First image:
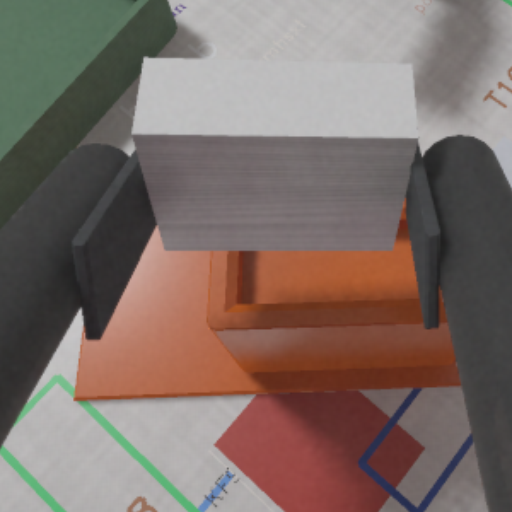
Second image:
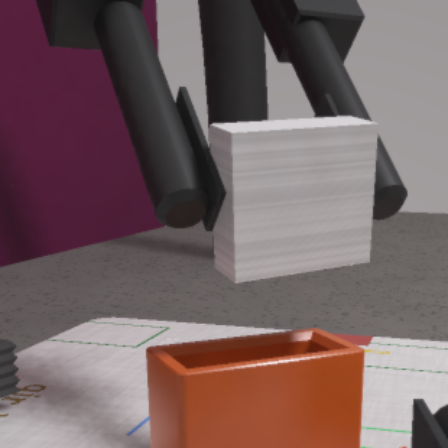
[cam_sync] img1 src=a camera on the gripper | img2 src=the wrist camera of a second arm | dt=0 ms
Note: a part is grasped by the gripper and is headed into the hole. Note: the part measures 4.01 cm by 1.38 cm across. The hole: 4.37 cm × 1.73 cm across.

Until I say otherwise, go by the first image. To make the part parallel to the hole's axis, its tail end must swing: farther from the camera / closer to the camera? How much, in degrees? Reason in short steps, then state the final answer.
Leading end at (281, 216)
30 mm back along its center line: (279, 121)
If it were straight, that would be at (262, 147)
The difference has a component of 23.3 px farther from the camera
At about 5.94 px/mm, that's 23.3 / 5.94 = 3.9 mm
Its tail end leans asin(3.9 / 30) = 7° that way, so its leading end points closer to the camera
Answer: 7° closer
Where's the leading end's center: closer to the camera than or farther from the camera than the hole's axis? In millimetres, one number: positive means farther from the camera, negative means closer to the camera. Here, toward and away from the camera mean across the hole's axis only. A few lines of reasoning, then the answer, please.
The first image: leading end at (281, 216), hole at (342, 257)
The second image: leading end at (293, 264), hole at (256, 348)
Let g be the gap along the axis, d the offset away from the first image's camera, and s the offset to the right in the first image
s ≈ -10.3 mm
In the first image it looks 8.3 mm out along the axis: 0.3 g + 0.95 d + 0.1 s = 8.3
In the second image it looks 22.6 mm out along the axis: 0.96 g - 0.22 d - 0.15 s = 22.6
Solving: g = 22.6 mm, d = 2.7 mm
Answer: 2.7
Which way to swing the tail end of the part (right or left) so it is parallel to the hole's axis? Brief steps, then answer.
Leading end at (281, 216)
30 mm back along its center line: (279, 121)
If it were straight, that would be at (262, 147)
The difference has a component of 20.4 px right
At about 6.7 px/mm, that's 20.4 / 6.7 = 3.0 mm
Its tail end leans asin(3.0 / 30) = 6° that way, so its leading end points left
Answer: left
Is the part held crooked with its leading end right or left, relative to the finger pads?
left
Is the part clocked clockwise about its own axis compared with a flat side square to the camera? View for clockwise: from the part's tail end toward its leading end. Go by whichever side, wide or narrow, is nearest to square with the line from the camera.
yes
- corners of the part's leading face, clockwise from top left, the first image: (172, 183), (388, 184), (392, 250), (164, 250)
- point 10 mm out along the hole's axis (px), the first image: (341, 241)
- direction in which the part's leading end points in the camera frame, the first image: [-0.10, 0.58, 0.81]
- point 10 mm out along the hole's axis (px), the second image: (256, 312)
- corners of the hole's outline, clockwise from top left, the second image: (169, 349), (310, 333), (340, 347), (192, 366)
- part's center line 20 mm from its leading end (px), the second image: (294, 190)
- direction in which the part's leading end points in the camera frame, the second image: [-0.02, 0.88, 0.47]
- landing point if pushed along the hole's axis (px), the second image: (292, 344)
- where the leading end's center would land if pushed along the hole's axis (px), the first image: (291, 253)
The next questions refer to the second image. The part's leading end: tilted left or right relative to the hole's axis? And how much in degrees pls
0°
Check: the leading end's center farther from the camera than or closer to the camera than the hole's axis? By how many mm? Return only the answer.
3.8 mm farther
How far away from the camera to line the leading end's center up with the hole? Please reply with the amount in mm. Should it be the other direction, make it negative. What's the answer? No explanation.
-3.8
